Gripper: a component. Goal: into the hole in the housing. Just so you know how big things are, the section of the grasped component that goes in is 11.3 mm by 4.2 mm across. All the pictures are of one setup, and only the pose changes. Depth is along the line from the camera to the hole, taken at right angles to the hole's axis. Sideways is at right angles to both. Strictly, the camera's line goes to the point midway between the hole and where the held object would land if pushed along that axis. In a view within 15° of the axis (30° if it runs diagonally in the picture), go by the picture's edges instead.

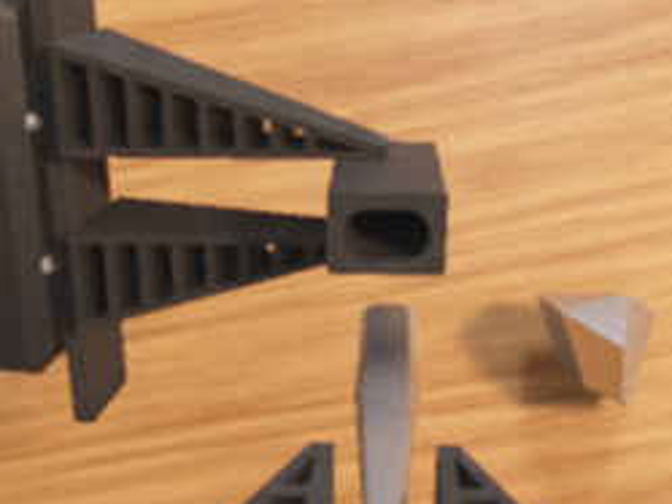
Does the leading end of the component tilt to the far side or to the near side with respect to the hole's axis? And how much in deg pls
Far side, 1°
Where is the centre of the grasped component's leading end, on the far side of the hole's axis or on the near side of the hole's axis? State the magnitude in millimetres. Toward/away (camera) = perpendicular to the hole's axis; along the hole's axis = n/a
Far side, 15.6 mm
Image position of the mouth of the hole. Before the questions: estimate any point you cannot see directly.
[386, 234]

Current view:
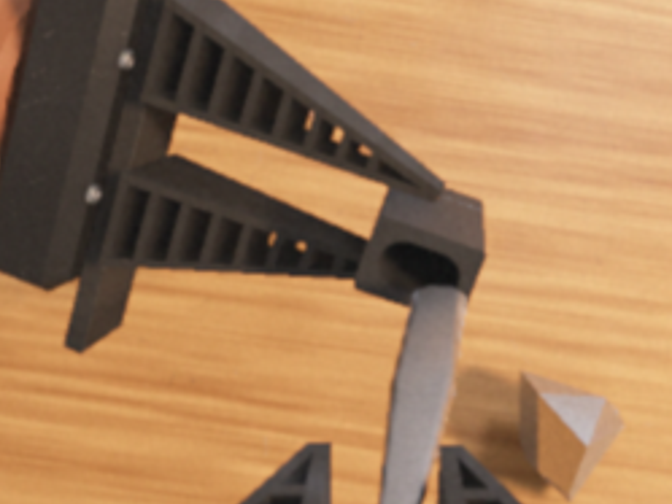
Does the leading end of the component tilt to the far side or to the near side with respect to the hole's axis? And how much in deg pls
Near side, 5°
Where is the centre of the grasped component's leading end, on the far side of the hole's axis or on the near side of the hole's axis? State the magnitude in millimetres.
Far side, 1.3 mm
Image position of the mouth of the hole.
[419, 271]

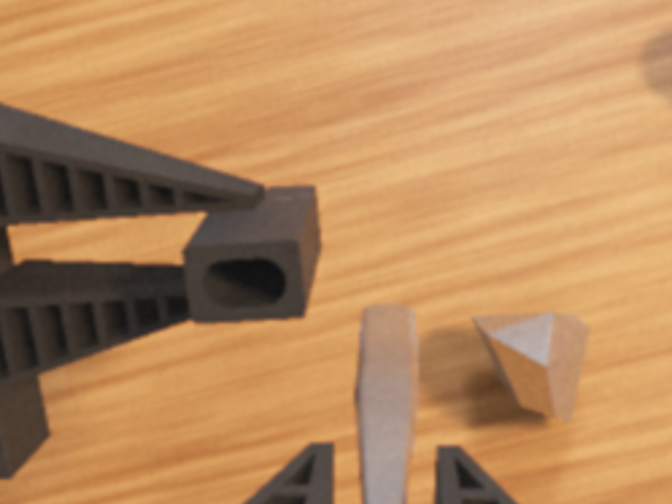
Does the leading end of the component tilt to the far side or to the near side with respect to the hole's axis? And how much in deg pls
0°
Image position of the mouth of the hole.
[244, 283]

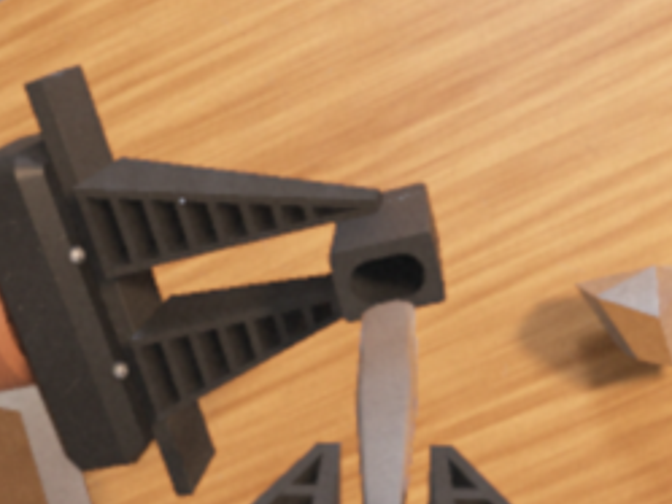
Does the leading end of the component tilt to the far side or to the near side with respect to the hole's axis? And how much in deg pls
0°
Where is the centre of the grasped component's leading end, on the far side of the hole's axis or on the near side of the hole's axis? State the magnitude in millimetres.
Near side, 2.2 mm
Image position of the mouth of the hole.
[387, 278]

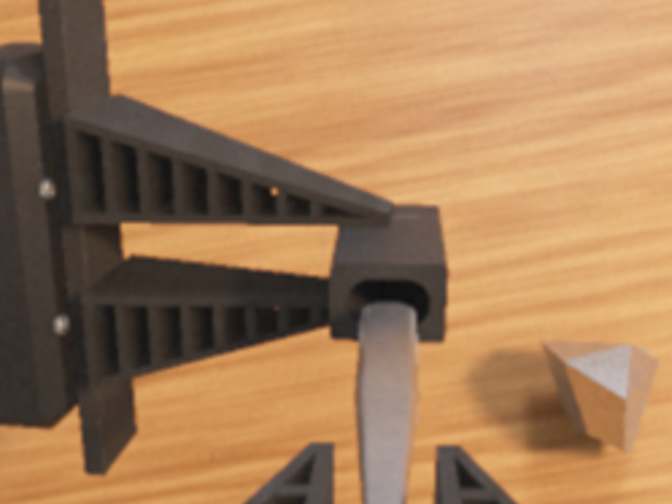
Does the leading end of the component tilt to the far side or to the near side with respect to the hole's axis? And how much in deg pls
0°
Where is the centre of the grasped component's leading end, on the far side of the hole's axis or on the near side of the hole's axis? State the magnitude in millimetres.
0.0 mm
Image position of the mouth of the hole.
[388, 303]

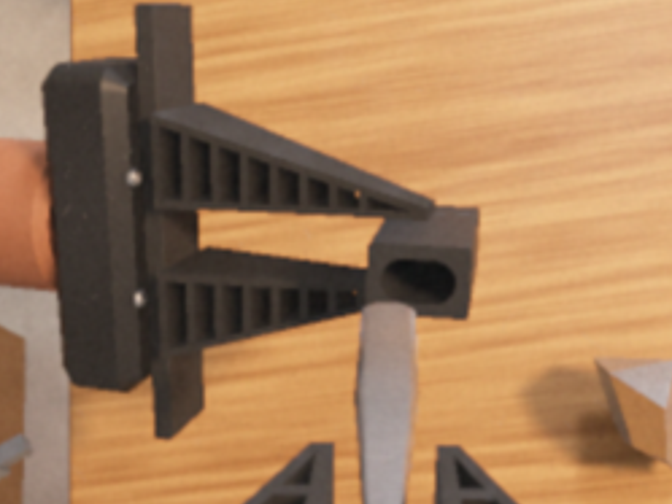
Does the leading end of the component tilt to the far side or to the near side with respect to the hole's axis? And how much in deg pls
Near side, 1°
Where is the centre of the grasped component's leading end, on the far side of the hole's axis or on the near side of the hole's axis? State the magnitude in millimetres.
Near side, 1.0 mm
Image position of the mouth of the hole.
[418, 281]
